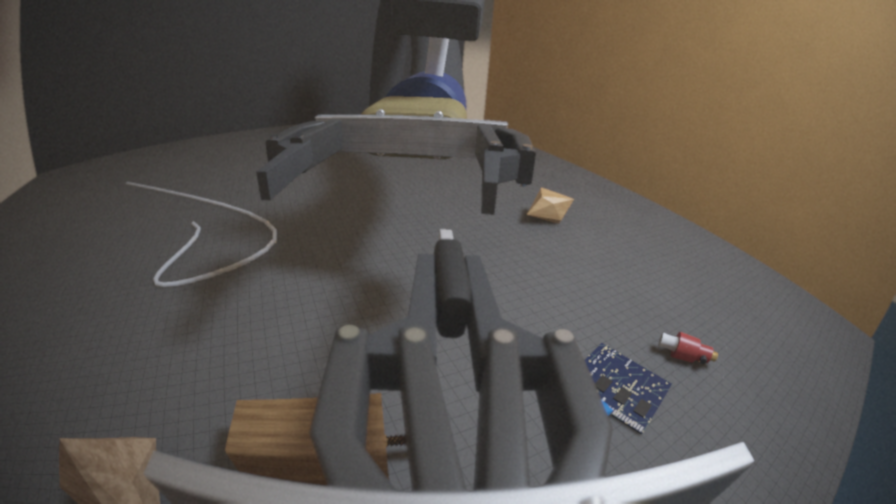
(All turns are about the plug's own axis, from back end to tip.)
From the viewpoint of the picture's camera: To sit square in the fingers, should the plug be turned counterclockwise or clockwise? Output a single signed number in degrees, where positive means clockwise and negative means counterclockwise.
-4
